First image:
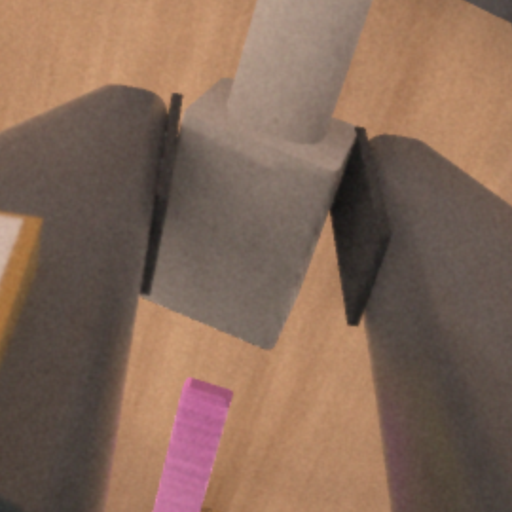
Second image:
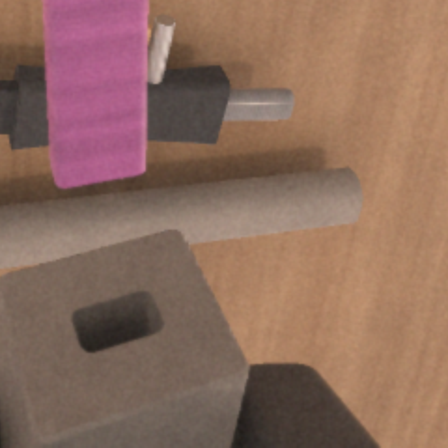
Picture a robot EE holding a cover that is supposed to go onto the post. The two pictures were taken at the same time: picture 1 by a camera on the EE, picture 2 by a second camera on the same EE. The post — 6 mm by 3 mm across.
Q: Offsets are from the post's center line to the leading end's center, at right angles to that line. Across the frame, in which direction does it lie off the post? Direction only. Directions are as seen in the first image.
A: left
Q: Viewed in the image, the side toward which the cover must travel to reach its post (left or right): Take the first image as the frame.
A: Right
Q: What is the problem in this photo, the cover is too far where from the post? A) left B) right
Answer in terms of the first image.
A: A
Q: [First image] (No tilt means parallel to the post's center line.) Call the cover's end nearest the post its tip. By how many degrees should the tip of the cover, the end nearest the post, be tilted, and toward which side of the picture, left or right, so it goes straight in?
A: 3° to the right
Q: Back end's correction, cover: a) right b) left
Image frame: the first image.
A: b
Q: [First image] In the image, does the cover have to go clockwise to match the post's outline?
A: No.
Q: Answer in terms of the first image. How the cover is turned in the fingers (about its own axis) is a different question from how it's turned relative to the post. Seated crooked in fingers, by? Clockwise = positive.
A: +19°
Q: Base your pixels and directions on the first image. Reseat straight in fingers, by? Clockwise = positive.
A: -19°
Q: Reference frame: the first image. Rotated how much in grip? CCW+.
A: -19°
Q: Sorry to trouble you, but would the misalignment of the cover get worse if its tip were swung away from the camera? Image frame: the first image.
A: No
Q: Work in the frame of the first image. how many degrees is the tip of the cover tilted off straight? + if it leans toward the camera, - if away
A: +5°
